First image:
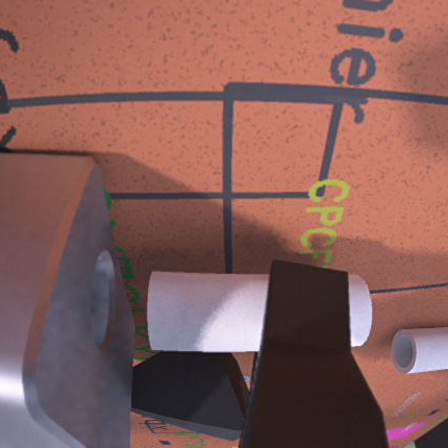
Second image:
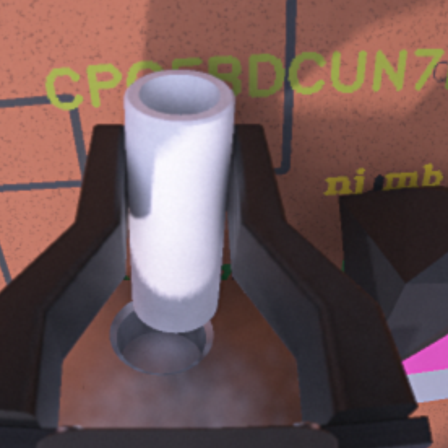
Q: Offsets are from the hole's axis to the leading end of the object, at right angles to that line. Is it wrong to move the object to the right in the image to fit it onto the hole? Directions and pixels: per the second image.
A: Yes
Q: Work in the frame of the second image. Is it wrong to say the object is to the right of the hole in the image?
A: No
